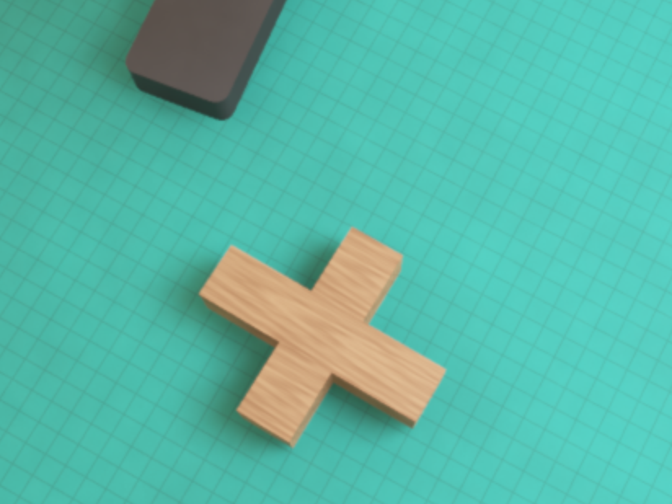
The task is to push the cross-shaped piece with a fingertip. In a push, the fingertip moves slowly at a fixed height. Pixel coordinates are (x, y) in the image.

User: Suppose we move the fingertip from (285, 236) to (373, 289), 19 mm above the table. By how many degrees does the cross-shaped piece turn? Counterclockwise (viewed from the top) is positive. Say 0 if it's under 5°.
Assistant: -29
